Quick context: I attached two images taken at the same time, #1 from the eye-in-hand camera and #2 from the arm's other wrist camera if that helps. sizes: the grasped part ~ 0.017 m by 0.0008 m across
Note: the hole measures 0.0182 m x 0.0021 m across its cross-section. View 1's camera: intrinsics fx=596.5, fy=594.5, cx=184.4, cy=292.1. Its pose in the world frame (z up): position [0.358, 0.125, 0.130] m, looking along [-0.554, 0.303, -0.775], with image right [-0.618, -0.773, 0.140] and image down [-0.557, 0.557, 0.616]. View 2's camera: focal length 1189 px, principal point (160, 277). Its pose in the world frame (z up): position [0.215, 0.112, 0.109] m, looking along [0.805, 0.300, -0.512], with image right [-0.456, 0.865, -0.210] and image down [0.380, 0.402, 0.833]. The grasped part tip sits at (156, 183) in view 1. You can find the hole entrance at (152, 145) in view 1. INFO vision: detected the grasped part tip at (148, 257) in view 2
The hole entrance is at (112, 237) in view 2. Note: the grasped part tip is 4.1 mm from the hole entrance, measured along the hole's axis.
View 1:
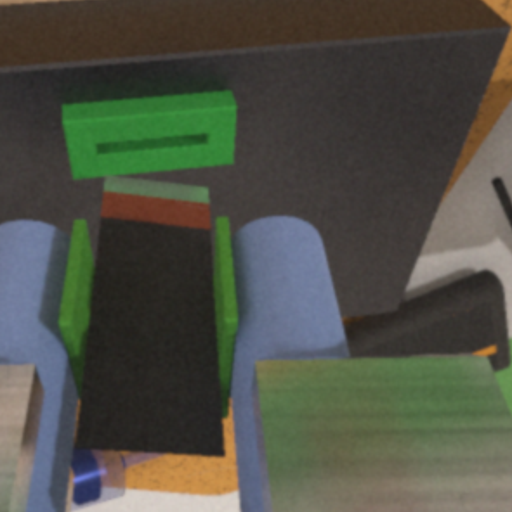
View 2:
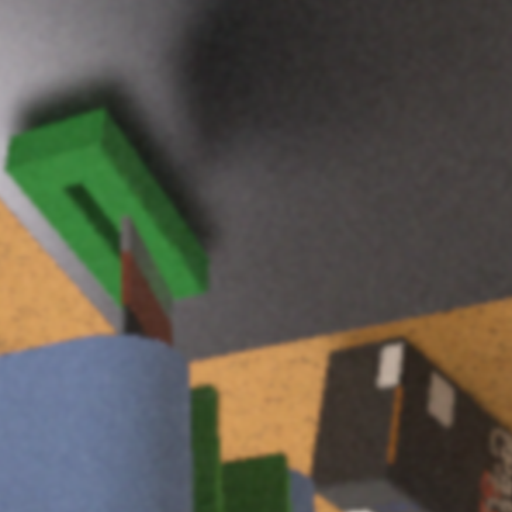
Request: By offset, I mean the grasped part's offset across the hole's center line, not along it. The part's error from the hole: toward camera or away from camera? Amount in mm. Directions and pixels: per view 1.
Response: Away from camera, 4.7 mm.
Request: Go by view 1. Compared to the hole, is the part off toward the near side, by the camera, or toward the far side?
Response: Toward the far side, 4.7 mm.
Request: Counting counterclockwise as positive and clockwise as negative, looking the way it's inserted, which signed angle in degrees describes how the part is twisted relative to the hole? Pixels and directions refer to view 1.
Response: -10°
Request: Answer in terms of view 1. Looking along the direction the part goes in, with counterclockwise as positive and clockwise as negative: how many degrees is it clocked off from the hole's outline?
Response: -10°
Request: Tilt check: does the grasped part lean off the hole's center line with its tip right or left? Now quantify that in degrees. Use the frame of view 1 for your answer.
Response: right, 7 deg
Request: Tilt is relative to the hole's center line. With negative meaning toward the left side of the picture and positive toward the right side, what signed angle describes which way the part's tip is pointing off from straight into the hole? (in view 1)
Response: +7°
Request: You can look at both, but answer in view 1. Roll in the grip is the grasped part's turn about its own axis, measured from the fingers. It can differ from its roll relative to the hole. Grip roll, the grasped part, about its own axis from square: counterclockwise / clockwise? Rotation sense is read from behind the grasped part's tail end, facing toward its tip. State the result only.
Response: clockwise
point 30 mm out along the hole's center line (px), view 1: (177, 278)
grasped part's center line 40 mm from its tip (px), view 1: (152, 392)
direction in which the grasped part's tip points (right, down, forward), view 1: [-0.02, -0.75, 0.66]
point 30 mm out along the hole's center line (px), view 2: (87, 486)
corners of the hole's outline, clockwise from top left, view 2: (63, 189), (81, 184), (156, 280), (139, 284)
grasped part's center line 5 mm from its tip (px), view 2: (148, 298)
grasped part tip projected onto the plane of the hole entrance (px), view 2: (150, 227)
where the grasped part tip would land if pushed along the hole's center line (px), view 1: (154, 168)
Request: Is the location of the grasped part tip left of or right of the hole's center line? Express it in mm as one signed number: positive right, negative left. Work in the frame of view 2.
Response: 4.1
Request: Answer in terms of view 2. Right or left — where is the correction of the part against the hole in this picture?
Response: Left
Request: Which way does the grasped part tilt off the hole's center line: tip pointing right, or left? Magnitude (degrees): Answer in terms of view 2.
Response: left, 4 deg
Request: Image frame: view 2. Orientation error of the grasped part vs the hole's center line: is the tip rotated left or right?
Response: left
